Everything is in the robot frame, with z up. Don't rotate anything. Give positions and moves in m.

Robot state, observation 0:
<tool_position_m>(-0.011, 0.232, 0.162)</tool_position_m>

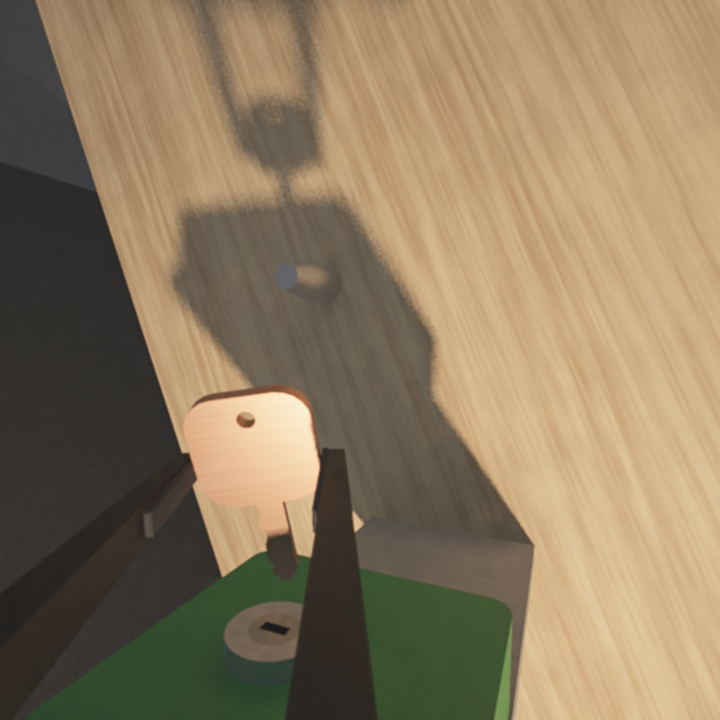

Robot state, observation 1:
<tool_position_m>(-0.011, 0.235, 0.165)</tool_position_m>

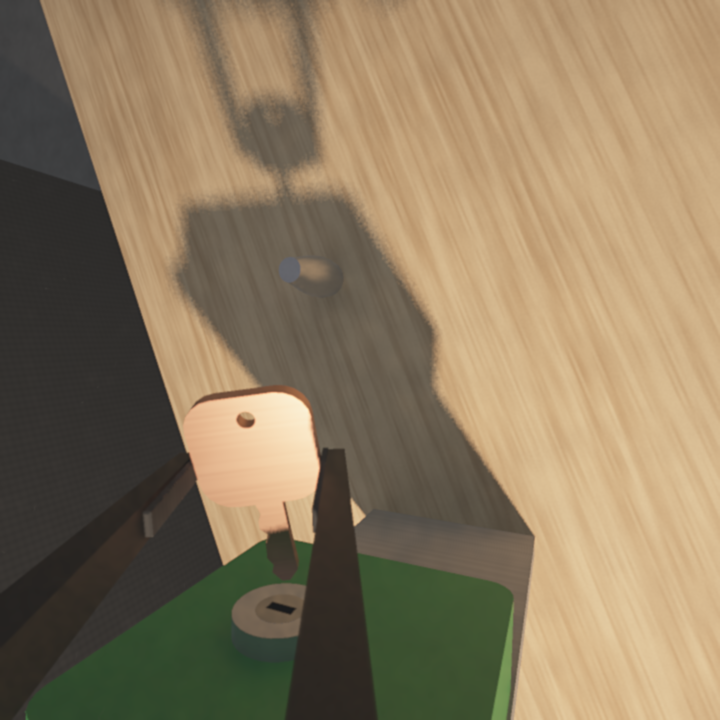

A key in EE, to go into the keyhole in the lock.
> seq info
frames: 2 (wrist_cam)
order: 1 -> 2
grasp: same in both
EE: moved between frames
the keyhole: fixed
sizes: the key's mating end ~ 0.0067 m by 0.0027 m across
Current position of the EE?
(-0.011, 0.235, 0.165)
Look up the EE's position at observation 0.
(-0.011, 0.232, 0.162)
